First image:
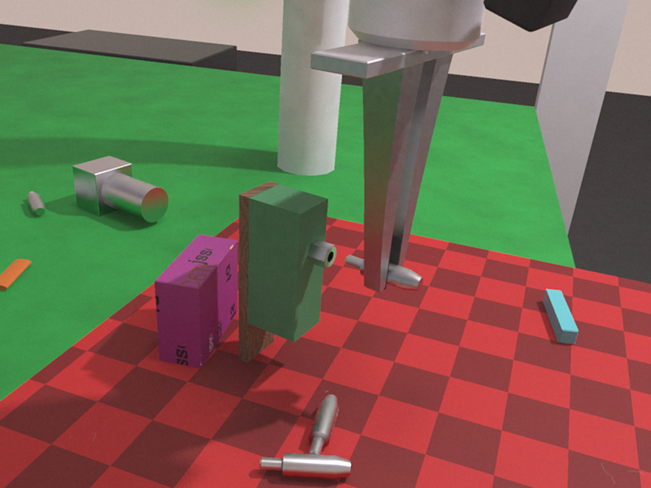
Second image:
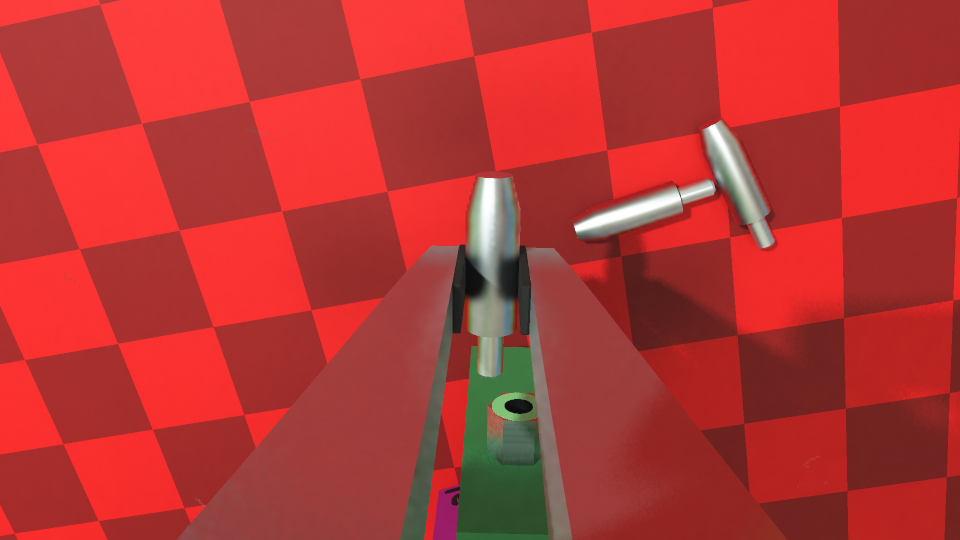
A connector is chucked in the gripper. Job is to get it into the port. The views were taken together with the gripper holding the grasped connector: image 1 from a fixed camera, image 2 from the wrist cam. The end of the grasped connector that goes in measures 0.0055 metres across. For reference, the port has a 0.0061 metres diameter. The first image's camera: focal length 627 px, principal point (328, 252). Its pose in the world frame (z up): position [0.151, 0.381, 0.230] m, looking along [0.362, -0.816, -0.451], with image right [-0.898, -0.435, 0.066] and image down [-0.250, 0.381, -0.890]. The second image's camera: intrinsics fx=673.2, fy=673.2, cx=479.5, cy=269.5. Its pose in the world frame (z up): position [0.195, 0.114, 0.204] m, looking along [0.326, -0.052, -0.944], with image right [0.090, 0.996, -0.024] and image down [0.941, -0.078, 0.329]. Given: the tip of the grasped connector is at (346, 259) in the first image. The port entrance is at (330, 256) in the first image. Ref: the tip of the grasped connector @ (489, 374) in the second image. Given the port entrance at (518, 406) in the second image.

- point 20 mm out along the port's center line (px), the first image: (363, 268)
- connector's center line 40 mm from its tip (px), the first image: (415, 282)
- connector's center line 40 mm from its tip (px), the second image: (493, 188)
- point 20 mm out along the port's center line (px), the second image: (521, 319)
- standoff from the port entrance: 6.5 mm
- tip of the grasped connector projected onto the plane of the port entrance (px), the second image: (489, 401)
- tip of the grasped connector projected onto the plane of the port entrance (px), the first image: (336, 255)

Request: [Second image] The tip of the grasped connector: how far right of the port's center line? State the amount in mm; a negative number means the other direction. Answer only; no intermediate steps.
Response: -6.3

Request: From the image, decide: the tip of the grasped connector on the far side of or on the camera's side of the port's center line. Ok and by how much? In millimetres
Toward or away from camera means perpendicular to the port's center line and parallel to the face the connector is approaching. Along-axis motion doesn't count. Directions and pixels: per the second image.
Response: far side, 1.7 mm
